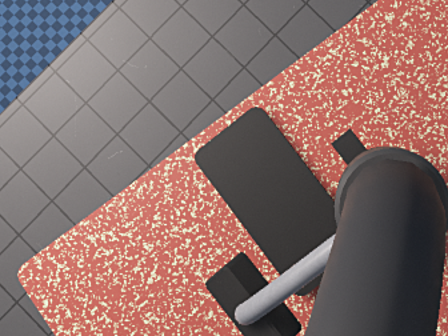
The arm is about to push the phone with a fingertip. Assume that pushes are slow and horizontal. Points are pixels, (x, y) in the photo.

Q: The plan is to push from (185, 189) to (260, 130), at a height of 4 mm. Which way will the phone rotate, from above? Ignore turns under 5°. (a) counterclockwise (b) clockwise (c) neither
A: b
